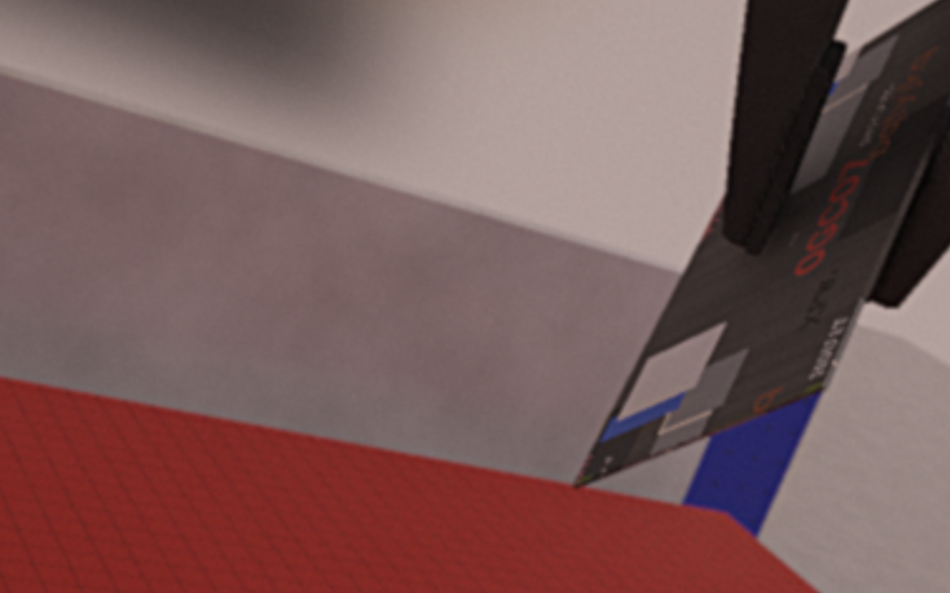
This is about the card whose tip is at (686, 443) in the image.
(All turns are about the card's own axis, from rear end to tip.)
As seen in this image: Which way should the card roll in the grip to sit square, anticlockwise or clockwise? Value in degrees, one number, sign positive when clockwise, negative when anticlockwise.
-30
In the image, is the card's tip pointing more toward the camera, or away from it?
Toward
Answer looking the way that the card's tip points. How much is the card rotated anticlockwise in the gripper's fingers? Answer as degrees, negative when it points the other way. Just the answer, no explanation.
+30
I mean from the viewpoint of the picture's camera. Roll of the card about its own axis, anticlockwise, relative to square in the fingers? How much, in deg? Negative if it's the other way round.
-30
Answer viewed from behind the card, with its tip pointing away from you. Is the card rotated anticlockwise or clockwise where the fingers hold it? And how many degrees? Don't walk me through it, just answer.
Anticlockwise, 30°
